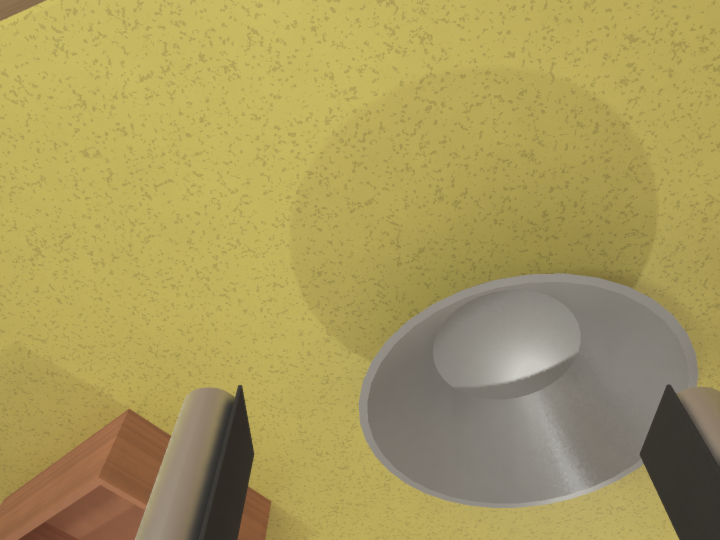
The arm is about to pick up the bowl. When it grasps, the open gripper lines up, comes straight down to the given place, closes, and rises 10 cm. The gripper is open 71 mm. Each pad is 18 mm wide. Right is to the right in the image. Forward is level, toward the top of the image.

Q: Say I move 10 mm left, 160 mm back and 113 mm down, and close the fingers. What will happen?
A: A finger hits the bowl on the way in.
